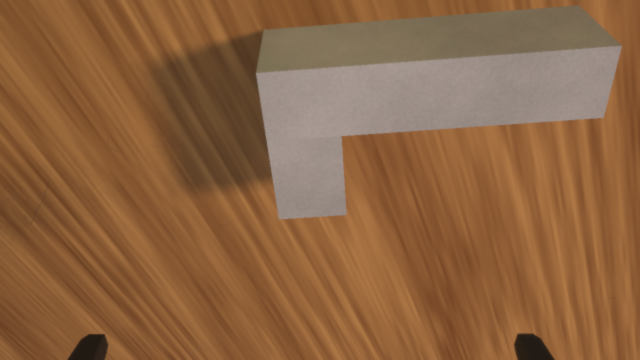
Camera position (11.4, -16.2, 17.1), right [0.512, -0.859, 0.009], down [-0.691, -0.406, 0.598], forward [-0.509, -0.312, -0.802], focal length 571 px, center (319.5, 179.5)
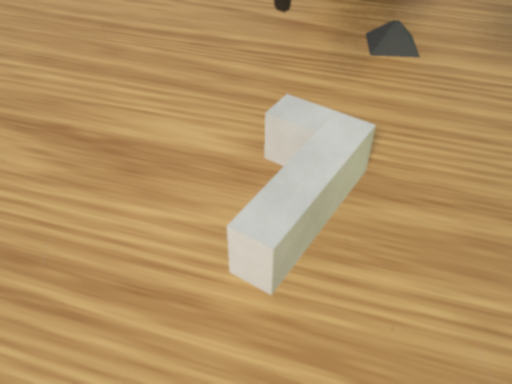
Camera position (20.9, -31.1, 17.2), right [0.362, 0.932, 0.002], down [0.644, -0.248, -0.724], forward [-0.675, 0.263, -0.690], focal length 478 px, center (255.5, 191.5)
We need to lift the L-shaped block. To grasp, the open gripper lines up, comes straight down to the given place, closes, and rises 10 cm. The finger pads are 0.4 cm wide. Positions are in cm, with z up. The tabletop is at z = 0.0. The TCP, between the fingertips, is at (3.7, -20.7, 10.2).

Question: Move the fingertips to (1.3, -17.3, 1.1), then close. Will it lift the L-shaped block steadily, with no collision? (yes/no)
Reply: no

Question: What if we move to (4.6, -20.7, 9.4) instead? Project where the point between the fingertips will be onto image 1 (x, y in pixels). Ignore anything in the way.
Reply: (335, 283)
